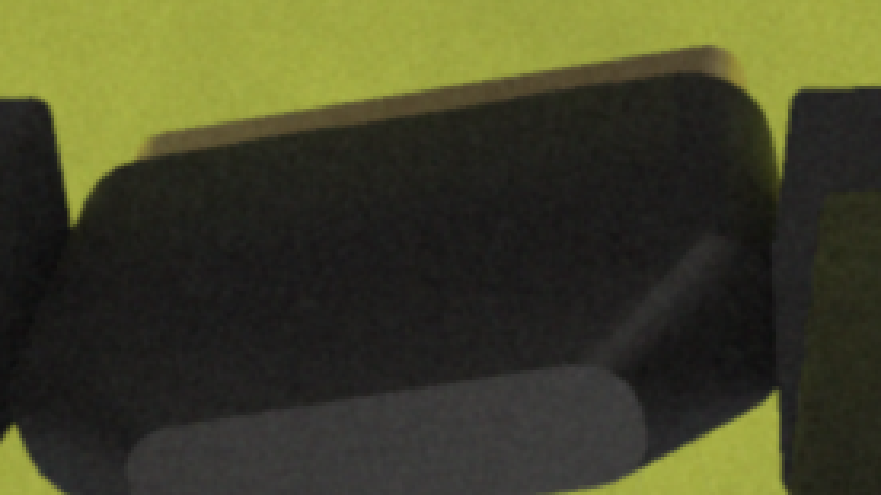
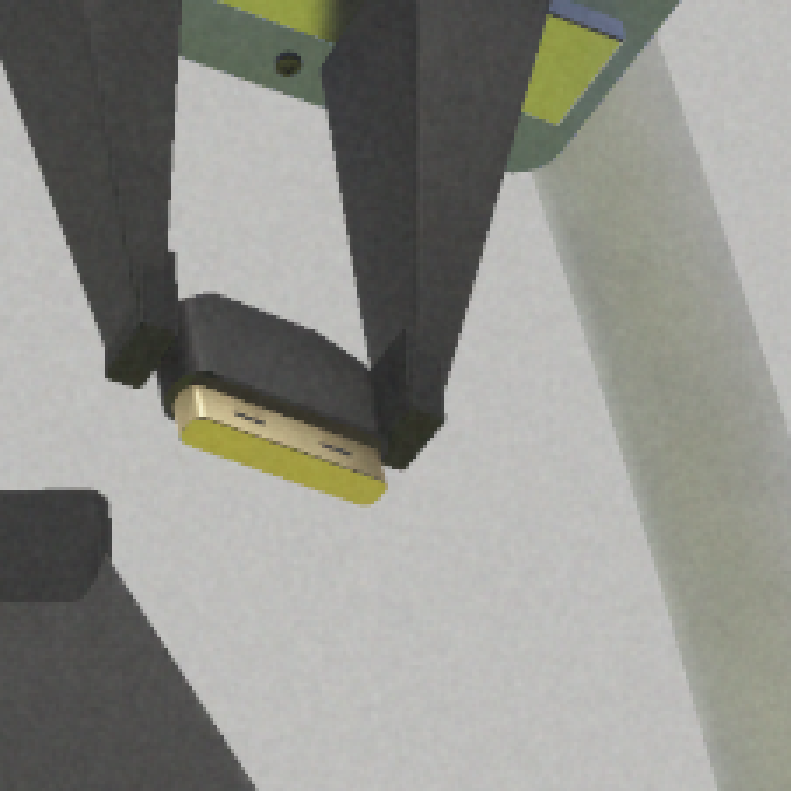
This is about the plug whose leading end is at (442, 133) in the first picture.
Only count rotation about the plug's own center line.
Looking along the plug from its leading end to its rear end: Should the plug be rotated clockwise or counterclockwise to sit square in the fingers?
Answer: Counterclockwise

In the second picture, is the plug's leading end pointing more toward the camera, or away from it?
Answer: Toward

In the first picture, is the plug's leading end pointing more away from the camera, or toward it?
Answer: Away

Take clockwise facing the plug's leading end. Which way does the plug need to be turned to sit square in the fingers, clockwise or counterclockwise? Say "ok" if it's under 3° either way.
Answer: Counterclockwise

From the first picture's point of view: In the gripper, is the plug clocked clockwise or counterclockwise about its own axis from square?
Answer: Counterclockwise
